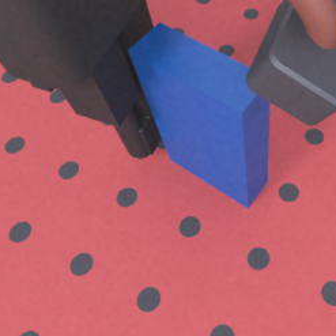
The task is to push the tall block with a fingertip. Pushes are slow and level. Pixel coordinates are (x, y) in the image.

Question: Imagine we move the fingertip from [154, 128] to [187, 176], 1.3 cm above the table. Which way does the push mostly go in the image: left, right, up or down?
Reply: down

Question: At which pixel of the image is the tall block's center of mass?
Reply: [209, 127]

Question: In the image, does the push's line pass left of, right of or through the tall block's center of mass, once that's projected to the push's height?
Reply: Left of it

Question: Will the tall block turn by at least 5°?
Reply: Yes
